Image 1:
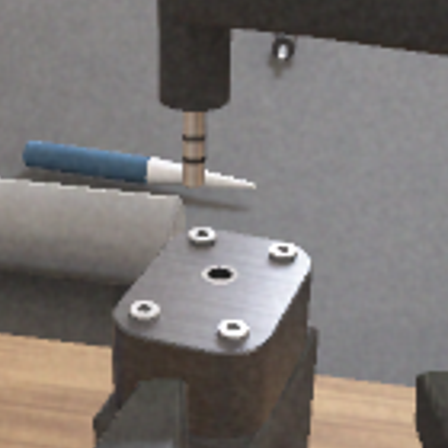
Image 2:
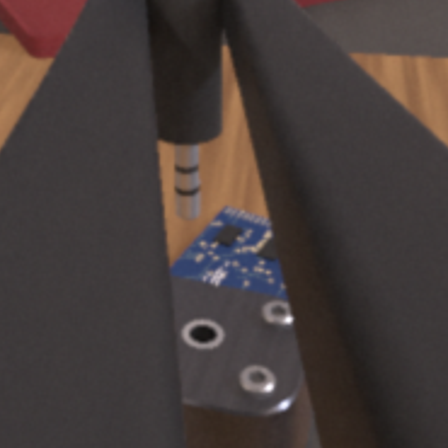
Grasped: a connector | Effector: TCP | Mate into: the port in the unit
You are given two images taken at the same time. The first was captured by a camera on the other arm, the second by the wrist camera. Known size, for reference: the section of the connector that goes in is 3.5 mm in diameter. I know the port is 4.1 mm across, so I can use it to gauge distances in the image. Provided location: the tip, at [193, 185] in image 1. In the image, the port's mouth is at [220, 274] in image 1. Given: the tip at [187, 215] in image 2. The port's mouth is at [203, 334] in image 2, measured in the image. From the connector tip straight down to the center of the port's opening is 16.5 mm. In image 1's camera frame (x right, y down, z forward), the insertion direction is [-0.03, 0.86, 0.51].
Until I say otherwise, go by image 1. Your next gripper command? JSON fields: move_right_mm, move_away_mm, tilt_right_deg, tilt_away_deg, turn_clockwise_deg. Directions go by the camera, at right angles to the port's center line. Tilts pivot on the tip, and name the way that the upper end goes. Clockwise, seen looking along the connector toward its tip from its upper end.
{"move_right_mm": 4.6, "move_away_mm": 1.8, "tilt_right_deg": 1, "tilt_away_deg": 0, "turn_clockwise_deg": 0}

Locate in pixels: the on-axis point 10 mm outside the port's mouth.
[222, 218]

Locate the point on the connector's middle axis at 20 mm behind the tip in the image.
[194, 58]

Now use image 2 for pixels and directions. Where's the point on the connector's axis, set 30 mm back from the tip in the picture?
[183, 20]

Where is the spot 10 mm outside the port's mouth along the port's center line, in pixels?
[202, 274]

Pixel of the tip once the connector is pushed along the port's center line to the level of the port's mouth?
[188, 313]

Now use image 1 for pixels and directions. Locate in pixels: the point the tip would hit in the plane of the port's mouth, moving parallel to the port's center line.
[191, 279]
